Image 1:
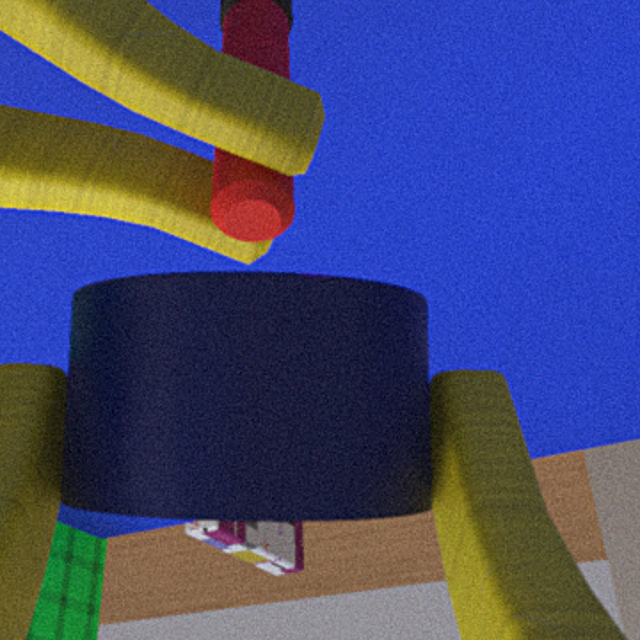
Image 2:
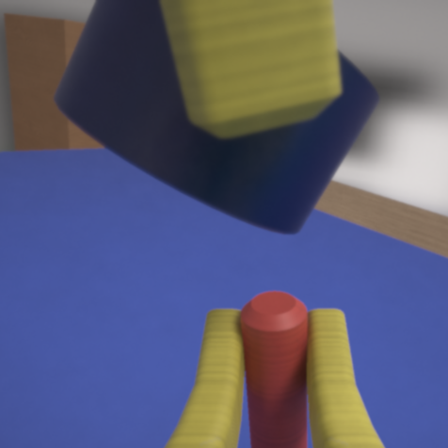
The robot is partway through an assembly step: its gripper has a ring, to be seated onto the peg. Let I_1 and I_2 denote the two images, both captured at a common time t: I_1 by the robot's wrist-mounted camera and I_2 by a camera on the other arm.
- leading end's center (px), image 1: [249, 301]
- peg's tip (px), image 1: [252, 221]
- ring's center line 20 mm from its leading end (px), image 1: [246, 488]
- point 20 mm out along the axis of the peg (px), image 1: [250, 329]
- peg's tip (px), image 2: [273, 302]
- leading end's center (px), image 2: [188, 165]
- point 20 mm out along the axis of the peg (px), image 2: [269, 196]
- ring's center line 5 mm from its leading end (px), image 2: [203, 135]
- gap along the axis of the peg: 26 mm
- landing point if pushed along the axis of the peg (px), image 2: [205, 315]
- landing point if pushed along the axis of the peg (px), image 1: [252, 152]
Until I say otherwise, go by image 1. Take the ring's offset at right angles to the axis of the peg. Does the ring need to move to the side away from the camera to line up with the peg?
Yes
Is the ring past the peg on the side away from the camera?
No
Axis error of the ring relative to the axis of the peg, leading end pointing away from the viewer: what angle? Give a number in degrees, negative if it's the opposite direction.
-34
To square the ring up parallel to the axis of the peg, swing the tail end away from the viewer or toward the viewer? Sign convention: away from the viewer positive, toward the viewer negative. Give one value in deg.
-34
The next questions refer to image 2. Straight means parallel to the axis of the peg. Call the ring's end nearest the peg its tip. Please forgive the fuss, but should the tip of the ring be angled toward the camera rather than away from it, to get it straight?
No
